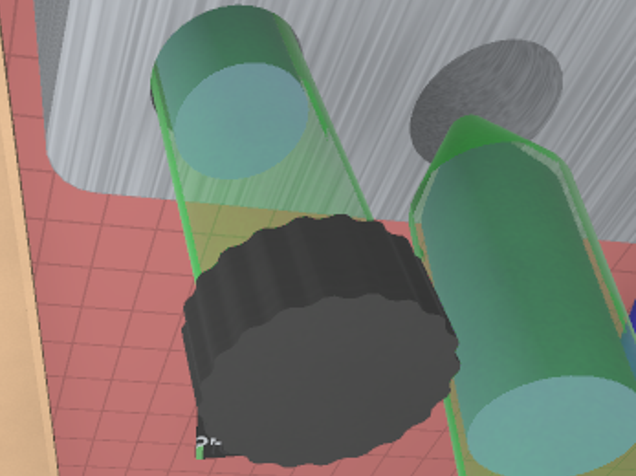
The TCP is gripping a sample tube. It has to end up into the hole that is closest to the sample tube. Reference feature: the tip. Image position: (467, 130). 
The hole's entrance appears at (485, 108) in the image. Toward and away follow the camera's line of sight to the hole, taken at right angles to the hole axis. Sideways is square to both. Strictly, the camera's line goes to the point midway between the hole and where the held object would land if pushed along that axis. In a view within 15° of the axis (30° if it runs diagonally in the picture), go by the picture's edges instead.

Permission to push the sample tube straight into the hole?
No. Tilt the sample tube's tail end 7 deg to the right and 7 deg further from the camera, pivoting on its tip. Shift the sample tube 3.8 mm to the right and 1.4 mm nearer to the camera. Then push it straight in.
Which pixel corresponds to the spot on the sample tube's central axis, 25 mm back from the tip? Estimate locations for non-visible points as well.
(495, 227)
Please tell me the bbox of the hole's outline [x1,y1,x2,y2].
[409, 39, 562, 170]
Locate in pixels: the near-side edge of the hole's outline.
(455, 58)
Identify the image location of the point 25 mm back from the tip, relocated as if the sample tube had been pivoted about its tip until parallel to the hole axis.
(525, 228)
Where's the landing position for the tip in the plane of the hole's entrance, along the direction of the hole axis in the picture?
(466, 128)
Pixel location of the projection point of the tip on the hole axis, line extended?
(486, 110)
